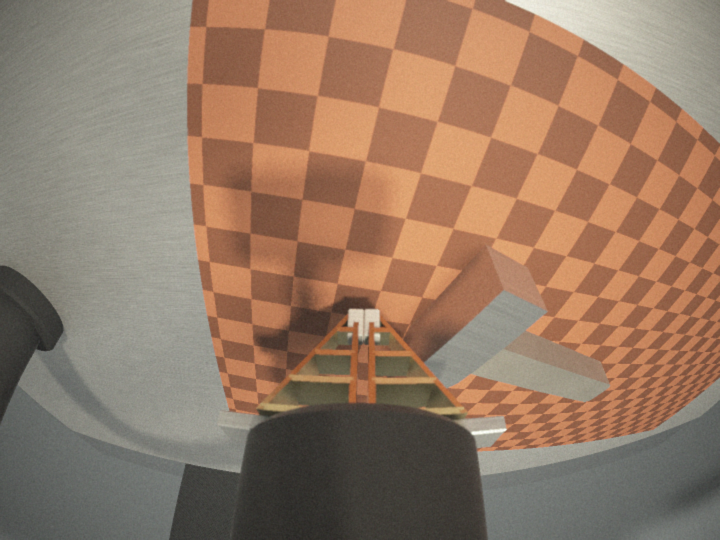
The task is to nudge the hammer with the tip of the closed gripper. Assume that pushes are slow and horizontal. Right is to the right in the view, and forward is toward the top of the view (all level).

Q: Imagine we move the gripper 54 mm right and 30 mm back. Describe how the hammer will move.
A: It slides along with almost no turn.

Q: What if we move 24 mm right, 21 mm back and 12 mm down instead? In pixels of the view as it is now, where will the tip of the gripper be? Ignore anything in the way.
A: (410, 324)

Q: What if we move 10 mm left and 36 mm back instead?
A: (343, 359)
